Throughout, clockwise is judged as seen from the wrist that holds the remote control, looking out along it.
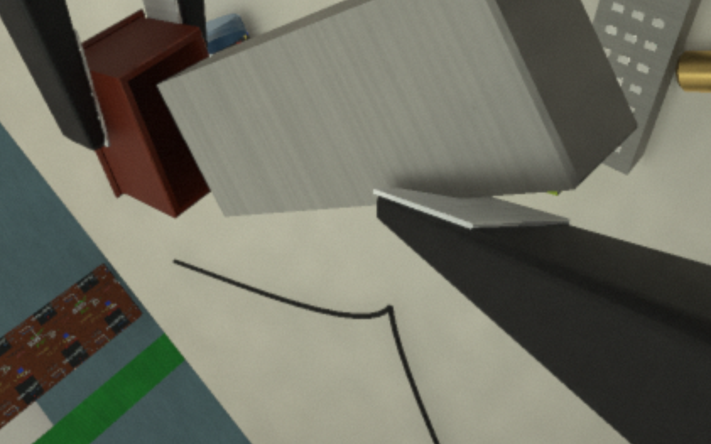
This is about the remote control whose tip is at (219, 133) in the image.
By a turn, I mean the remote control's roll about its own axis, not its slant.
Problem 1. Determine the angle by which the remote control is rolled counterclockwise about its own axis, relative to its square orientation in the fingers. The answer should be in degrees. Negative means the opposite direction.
26
